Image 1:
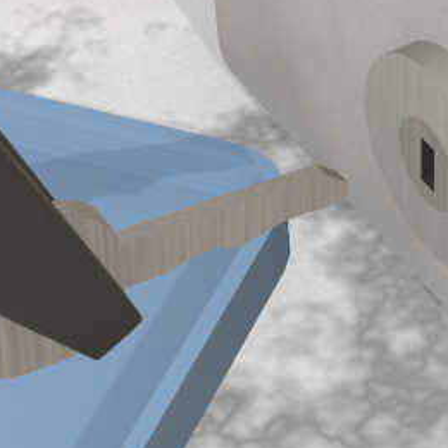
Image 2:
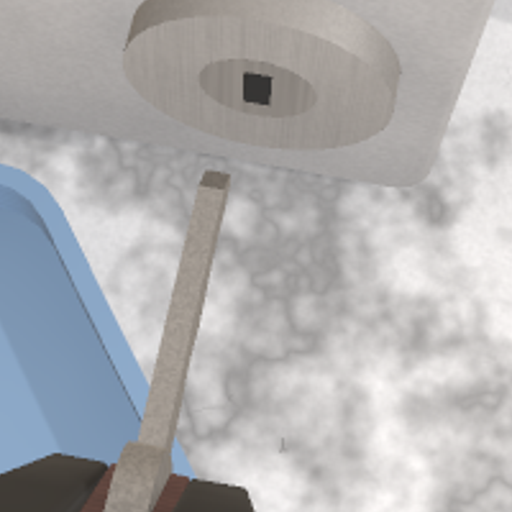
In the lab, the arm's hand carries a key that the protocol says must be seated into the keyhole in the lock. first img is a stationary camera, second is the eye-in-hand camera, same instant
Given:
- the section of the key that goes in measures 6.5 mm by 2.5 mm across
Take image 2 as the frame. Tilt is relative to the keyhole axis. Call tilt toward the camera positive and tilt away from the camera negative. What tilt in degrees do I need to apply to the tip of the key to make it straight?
+5°
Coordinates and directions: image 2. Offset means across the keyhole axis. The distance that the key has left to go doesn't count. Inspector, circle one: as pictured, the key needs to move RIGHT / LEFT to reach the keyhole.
Right
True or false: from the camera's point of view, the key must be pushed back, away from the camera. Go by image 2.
True
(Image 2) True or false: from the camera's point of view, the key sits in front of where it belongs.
True
